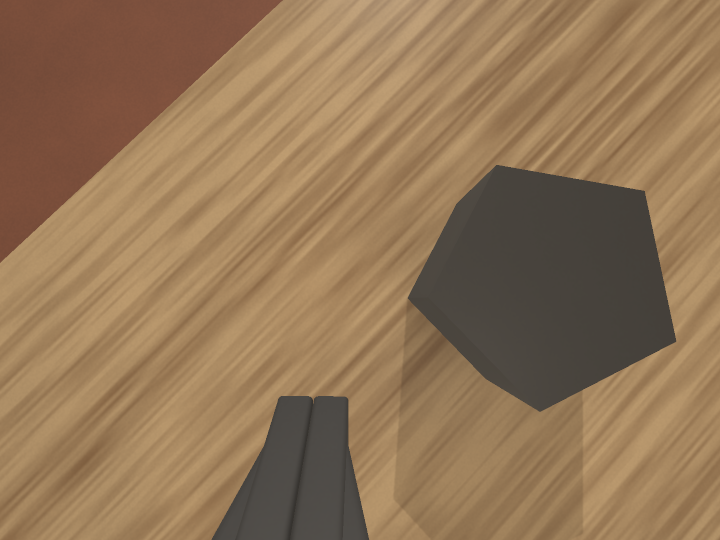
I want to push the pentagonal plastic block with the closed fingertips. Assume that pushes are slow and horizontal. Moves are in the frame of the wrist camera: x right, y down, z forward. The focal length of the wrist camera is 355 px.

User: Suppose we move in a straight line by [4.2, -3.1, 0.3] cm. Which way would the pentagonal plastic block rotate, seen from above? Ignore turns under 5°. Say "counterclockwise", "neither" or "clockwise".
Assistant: clockwise

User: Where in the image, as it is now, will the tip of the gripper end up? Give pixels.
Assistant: [481, 291]

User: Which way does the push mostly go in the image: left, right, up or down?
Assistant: right

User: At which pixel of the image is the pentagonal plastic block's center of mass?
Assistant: [523, 282]
